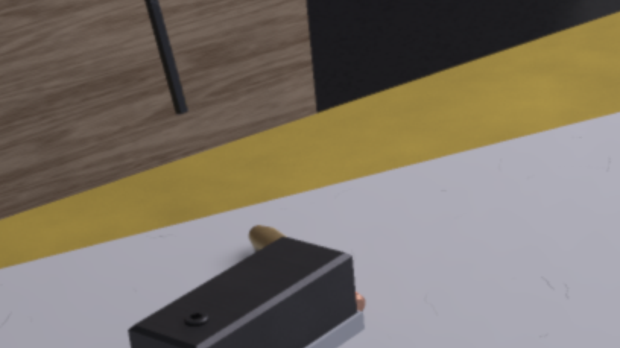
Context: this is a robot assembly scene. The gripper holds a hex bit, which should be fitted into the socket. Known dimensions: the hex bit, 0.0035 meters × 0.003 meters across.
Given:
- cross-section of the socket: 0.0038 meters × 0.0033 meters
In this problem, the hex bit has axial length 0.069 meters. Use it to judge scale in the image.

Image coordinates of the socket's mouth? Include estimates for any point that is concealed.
(195, 316)

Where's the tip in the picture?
(182, 112)

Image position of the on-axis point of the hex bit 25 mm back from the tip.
(154, 12)

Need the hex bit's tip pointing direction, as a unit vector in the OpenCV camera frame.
[0.26, 0.90, 0.35]

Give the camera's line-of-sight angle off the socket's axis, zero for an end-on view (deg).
62.7 deg

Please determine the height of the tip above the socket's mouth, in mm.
57.7 mm

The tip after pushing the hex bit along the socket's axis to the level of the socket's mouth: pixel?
(211, 321)

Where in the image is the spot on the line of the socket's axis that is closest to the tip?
(166, 109)

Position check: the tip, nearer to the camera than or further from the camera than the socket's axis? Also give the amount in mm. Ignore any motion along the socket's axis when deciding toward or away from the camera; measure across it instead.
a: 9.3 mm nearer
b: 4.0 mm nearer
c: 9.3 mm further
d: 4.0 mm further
b

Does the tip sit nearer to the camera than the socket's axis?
yes

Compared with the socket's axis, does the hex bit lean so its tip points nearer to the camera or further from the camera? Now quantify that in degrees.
nearer, 8.6 deg

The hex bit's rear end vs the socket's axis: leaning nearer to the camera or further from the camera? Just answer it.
further

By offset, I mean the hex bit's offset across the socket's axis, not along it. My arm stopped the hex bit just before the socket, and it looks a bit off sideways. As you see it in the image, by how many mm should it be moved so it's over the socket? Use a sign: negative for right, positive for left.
+3.8 mm

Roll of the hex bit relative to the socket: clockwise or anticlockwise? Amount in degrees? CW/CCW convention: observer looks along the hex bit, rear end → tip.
Unclear from this view: probably between 32.0 deg clockwise and 17.0 deg anticlockwise. A closer look or another angle would help.

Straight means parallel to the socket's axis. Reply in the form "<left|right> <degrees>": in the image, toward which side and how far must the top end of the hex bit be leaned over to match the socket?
right 7.3

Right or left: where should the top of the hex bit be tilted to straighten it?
right
